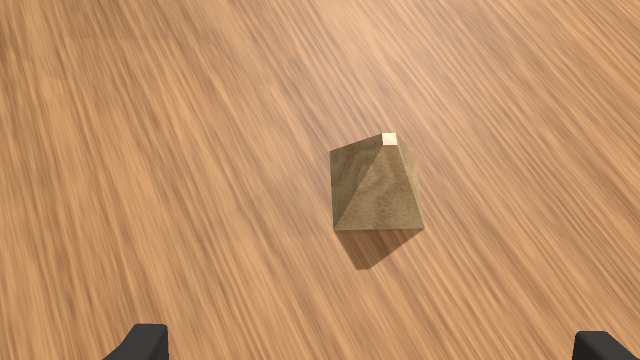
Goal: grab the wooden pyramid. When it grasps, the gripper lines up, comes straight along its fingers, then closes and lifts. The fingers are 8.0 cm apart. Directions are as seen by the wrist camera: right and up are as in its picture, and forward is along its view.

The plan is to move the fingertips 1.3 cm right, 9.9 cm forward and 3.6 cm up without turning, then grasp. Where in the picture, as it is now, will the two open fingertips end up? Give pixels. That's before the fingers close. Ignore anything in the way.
(277, 175) and (474, 179)

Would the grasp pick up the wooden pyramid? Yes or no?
Yes
